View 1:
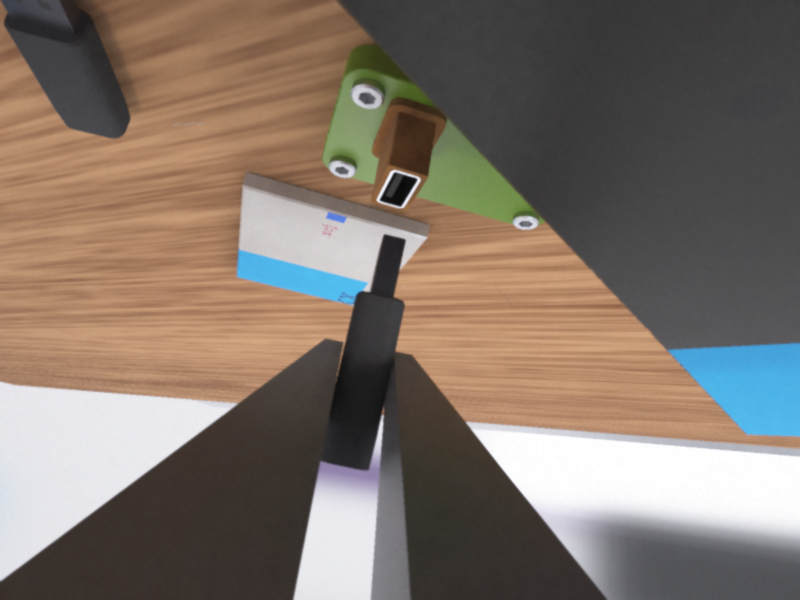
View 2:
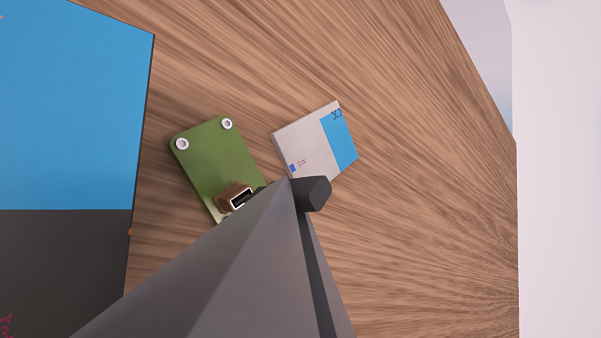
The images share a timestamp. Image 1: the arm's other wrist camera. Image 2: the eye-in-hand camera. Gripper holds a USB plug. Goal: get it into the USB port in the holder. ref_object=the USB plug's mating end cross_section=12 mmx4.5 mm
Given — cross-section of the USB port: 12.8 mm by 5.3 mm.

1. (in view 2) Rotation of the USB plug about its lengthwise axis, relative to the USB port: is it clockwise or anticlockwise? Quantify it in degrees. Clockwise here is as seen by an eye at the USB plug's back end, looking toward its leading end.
8° anticlockwise
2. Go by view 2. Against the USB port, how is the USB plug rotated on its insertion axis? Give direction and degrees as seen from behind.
Anticlockwise 8°
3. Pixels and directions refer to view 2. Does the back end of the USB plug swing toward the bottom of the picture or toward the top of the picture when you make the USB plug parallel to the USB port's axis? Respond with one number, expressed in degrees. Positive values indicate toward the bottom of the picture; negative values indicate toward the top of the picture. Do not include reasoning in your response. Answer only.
+5
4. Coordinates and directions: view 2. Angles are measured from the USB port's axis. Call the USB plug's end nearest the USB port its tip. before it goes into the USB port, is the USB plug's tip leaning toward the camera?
yes
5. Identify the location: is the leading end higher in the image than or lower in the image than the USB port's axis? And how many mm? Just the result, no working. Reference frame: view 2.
0.8 mm higher
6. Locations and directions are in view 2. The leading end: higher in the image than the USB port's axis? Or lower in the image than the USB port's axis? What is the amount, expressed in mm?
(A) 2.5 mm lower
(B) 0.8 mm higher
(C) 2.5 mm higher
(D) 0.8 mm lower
B
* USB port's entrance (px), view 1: (397,190)
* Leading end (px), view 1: (391,244)
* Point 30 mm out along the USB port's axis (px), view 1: (374,324)
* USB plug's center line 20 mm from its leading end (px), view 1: (370,340)
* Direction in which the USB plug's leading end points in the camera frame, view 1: [0.20, -0.96, 0.21]
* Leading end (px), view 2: (253,197)
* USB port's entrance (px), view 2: (242,198)
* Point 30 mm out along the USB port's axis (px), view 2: (272,200)
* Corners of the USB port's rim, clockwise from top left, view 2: (230,200), (249,187), (253,195), (235,209)
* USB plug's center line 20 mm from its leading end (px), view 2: (280,195)
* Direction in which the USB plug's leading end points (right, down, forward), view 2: [-0.74, 0.13, 0.66]
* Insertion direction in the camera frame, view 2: [-0.64, 0.07, 0.76]
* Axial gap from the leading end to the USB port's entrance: 12.6 mm
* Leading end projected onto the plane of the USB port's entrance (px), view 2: (242,196)
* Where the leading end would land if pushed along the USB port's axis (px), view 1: (401,191)
